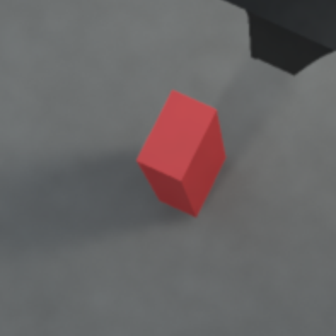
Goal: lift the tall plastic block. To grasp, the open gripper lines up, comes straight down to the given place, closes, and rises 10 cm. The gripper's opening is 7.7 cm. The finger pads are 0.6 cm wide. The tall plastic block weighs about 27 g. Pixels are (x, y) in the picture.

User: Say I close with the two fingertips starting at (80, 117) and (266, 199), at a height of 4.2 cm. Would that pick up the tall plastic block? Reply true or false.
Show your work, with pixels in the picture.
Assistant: Way in: clear.
The fingers overlap it by 1.9 cm from their tips.
Width at the pads: 1.7 cm
Once gripped, the pads press on it head-on.
Weight: about 27 g
Center of mass: (185, 159), 0.4 cm horizontally from the middle of where it's gripped
The pads can hold that.
Answer: true
